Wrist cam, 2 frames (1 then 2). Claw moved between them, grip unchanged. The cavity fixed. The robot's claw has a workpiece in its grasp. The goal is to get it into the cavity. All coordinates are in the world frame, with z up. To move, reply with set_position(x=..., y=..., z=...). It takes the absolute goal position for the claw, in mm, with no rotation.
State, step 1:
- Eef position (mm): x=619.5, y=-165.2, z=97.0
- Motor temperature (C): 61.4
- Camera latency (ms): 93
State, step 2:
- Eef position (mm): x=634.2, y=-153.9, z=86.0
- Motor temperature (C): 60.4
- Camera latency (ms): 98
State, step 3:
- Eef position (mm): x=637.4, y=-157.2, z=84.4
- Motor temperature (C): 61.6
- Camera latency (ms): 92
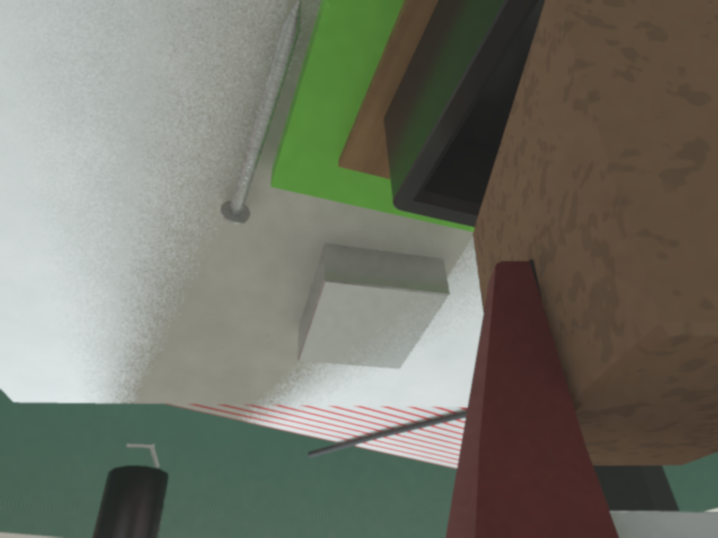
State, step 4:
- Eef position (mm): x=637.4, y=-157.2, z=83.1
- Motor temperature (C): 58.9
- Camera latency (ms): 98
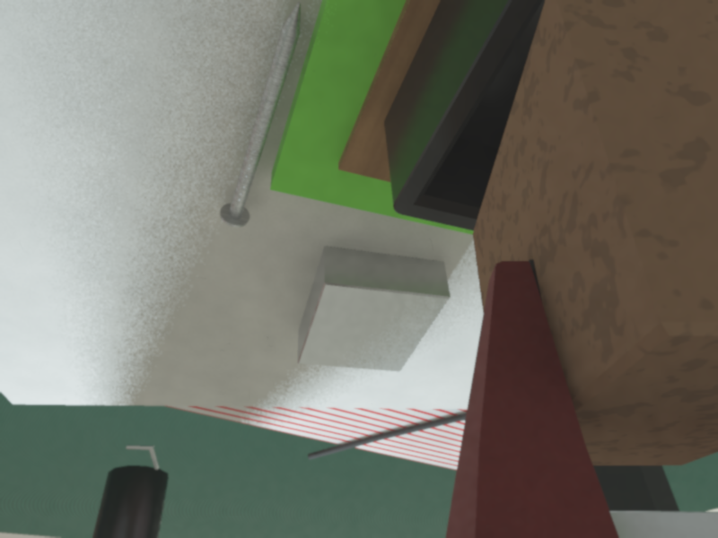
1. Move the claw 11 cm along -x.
set_position(x=527.4, y=-157.2, z=83.1)
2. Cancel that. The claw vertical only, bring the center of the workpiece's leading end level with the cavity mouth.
set_position(x=637.4, y=-157.2, z=70.0)
